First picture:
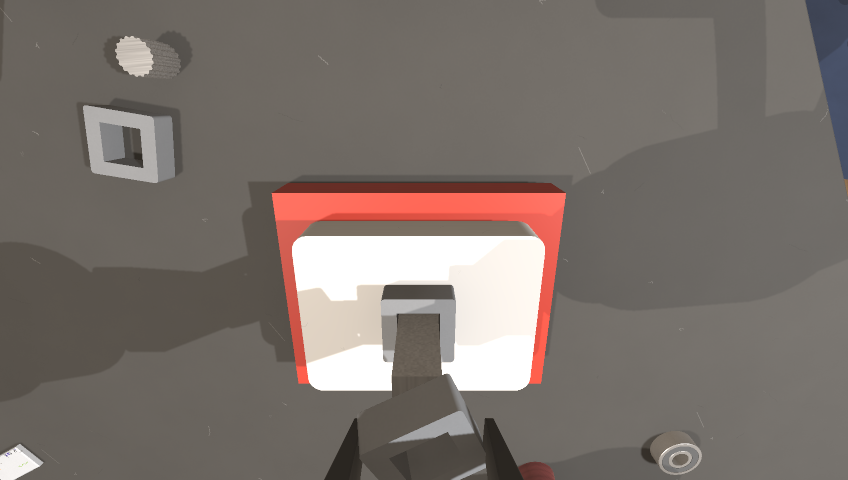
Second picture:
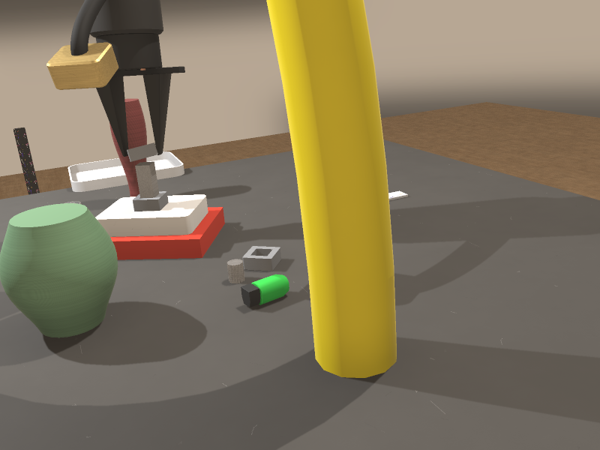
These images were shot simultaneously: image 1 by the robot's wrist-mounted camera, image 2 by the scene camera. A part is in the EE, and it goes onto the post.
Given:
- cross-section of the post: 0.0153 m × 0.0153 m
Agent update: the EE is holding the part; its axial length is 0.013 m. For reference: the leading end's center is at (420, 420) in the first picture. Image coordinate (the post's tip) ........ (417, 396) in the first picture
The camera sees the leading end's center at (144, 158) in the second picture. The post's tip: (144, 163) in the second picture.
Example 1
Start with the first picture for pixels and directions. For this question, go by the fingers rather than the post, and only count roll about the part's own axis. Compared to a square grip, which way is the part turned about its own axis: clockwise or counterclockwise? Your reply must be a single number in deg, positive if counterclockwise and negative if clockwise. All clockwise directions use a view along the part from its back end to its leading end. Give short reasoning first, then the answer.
Across its leading end, its midline runs from (376, 440) to (464, 400)
Square in the fingers, that would run from (372, 429) to (466, 411)
So it's rolled about 22° counterclockwise
Final answer: 22
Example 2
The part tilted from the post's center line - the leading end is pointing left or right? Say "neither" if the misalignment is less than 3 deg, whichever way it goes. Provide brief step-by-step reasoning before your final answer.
Leading end at (420, 420)
10 mm back along its center line: (427, 451)
If it were straight, that would be at (420, 449)
The difference has a component of 7.5 px right
At about 3.61 px/mm, that's 7.5 / 3.61 = 2.1 mm
Its back end leans asin(2.1 / 10) = 12° that way, so its leading end points left
Final answer: Left
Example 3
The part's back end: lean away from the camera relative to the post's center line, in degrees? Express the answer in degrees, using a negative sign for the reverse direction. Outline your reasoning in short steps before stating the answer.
If it were straight, the part would be seen about 46° from end-on
It's seen about 54° from end-on
Its back end leans 54 - 46 = 8° away from the camera, so its leading end points toward the camera
Final answer: 8
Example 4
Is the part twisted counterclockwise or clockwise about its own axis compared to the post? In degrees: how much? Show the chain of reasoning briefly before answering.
Across its leading end, its midline runs from (376, 440) to (464, 400)
Matched to the post, that would run from (372, 429) to (466, 412)
So it's rolled about 22° counterclockwise
Final answer: 22 deg counterclockwise
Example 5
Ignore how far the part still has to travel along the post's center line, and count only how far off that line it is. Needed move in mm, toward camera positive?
4.5 mm
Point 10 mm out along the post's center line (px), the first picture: (416, 422)
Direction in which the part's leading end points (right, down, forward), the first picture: [-0.21, -0.46, 0.86]
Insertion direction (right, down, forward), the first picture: [0.00, -0.34, 0.94]
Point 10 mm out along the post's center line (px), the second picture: (143, 154)
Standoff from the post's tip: 4.9 mm
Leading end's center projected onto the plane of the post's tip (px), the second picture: (145, 162)
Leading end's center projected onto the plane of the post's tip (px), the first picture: (420, 408)
